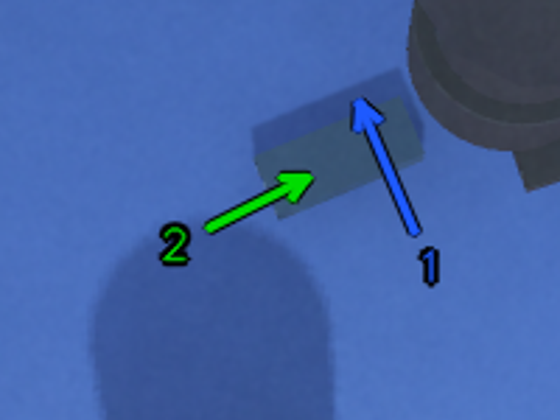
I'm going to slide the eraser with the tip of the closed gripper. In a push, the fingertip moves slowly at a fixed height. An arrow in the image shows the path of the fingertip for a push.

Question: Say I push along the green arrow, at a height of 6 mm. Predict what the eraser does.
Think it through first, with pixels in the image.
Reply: The push goes from (209, 227) to (307, 177).
In the image, it goes mostly right.
The center of mass is at (338, 158).
The push's line passes through the center of mass.
Pushing right, through the center of mass, slides it with almost no turn.
Answer: It slides along with almost no turn.
